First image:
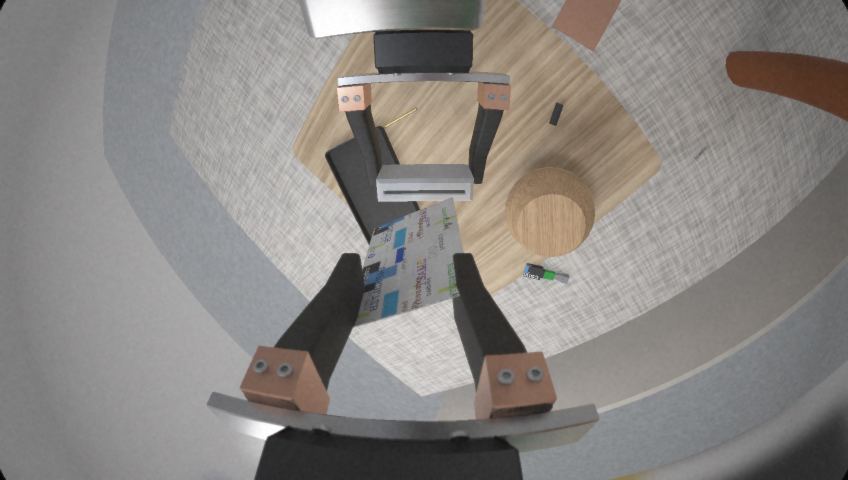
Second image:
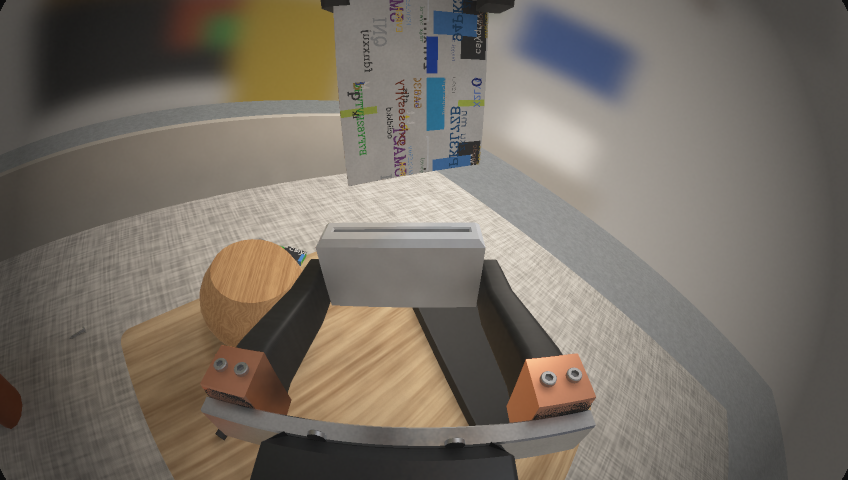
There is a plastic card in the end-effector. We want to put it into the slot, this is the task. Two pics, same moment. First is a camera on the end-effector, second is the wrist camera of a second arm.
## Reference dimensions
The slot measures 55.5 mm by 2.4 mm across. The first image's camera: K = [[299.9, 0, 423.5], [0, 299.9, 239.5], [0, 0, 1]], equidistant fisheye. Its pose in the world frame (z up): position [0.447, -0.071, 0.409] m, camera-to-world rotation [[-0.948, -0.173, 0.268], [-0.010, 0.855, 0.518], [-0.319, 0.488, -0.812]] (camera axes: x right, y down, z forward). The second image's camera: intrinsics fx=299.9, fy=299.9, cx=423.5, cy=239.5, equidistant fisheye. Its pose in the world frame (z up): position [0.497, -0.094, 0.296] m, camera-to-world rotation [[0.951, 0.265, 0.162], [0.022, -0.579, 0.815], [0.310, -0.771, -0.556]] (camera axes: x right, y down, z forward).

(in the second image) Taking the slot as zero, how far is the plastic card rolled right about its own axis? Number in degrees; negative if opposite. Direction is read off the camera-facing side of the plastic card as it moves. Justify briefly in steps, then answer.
Across its tip, its midline runs from [352, 185] to [476, 164]
Matched to the slot, that would run from [352, 174] to [486, 174]
So it's rolled about 23° right
Answer: 23

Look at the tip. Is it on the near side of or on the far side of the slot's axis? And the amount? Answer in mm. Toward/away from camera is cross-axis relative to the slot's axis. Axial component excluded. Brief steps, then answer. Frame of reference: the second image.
The second image: tip at [418, 173], slot at [400, 229]
The first image: tip at [412, 213], slot at [424, 192]
Let g be the gap along the axis, d the offset away from the second image's camera, and s the offset to the right in the second image
s ≈ 7.8 mm
In the second image it looks 20.8 mm out along the axis: 0.84 g + 0.55 d - 0.02 s = 20.8
In the first image it looks 13.3 mm out along the axis: 0.38 g + 0.92 d + 0.08 s = 13.3
Solving: g = 21.8 mm, d = 4.8 mm
Answer: far side, 4.8 mm

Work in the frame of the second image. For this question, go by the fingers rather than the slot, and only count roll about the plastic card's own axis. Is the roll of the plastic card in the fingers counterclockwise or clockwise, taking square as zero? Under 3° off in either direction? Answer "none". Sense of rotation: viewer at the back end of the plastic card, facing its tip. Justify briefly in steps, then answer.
Across its tip, its midline runs from [352, 185] to [476, 164]
Square in the fingers, that would run from [352, 174] to [486, 174]
So it's rolled about 23° counterclockwise
Answer: counterclockwise

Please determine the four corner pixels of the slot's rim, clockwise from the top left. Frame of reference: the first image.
[384, 191], [465, 190], [465, 193], [384, 194]

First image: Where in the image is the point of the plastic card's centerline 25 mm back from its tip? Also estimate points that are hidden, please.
[410, 233]

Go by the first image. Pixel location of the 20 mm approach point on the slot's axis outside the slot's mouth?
[424, 204]

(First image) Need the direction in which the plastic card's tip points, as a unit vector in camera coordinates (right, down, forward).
[0.01, -0.52, 0.86]

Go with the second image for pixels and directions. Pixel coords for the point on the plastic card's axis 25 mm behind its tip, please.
[418, 107]

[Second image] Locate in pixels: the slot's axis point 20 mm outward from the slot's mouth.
[398, 183]

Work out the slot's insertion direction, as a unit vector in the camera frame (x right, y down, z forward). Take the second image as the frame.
[0.00, 0.82, 0.58]

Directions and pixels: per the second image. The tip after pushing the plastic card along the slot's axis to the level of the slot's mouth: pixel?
[419, 222]

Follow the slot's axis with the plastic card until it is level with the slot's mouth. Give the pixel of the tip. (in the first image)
[413, 199]
